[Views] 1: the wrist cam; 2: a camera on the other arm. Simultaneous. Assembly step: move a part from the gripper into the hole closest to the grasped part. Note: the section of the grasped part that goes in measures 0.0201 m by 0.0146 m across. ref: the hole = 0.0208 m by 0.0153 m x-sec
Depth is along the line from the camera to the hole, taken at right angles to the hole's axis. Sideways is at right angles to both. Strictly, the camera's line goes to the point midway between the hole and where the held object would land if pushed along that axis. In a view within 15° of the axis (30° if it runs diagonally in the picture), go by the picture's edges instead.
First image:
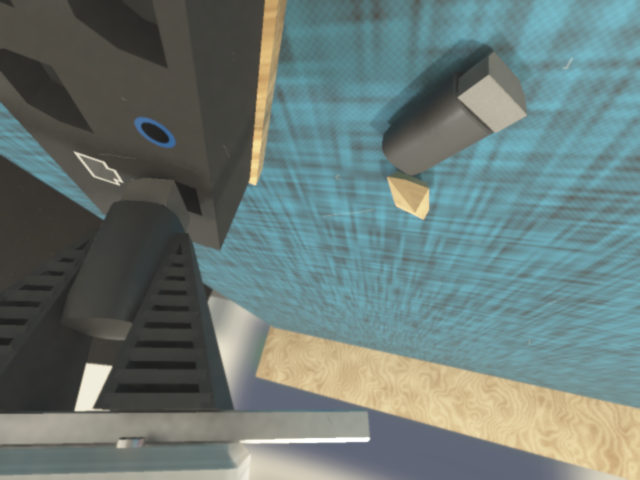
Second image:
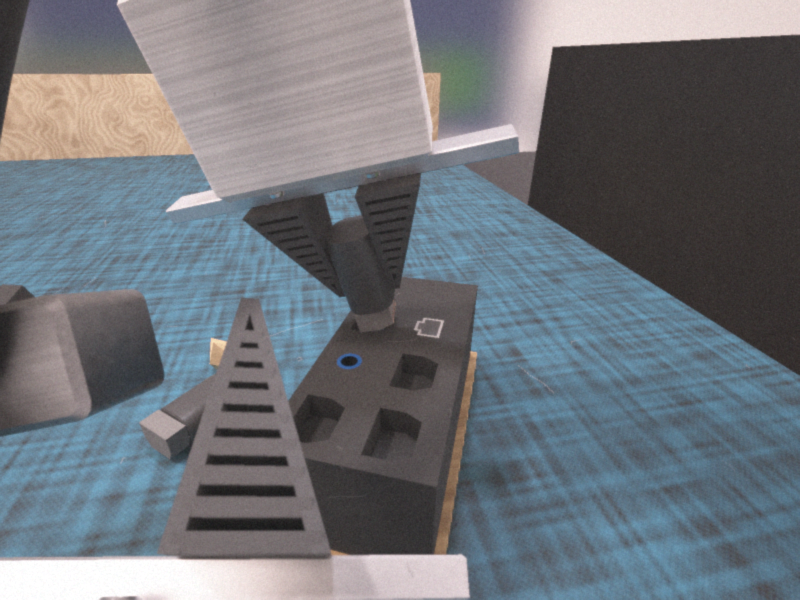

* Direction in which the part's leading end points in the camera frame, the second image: [0.23, 0.78, 0.58]
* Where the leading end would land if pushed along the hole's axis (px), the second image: (379, 323)
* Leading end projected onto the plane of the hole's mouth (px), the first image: (166, 188)
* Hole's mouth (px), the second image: (373, 319)
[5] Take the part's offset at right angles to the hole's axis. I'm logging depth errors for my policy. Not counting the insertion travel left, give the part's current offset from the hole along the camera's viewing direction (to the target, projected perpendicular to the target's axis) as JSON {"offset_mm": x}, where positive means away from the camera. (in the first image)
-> {"offset_mm": -1}
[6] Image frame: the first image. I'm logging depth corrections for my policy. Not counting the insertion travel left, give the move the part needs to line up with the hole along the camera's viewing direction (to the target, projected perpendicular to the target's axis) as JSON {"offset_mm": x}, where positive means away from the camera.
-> {"offset_mm": 1}
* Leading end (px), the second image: (379, 315)
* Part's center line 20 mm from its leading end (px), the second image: (367, 279)
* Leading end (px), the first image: (160, 198)
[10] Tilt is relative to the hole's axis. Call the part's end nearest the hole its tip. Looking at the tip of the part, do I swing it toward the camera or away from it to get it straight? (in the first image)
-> Toward
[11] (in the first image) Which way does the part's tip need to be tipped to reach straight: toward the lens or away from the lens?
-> Toward the lens, by 13°.
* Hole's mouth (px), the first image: (177, 196)
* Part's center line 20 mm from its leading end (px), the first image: (141, 249)
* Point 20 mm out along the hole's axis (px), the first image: (151, 246)
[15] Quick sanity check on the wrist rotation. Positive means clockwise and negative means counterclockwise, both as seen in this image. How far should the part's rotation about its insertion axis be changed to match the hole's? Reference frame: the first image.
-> 9°
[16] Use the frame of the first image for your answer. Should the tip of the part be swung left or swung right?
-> It should be swung right.
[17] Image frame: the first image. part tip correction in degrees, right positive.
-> 7
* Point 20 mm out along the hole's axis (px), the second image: (372, 280)
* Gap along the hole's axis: 4 mm
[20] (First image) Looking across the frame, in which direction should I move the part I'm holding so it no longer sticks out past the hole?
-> To the right.
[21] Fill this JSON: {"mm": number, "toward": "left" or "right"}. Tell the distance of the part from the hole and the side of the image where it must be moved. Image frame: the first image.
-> {"mm": 4, "toward": "right"}
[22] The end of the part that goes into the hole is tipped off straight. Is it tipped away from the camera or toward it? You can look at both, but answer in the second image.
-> away
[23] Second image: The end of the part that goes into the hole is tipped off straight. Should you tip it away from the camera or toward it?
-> toward
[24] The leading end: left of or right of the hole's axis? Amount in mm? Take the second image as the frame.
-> 3 mm right
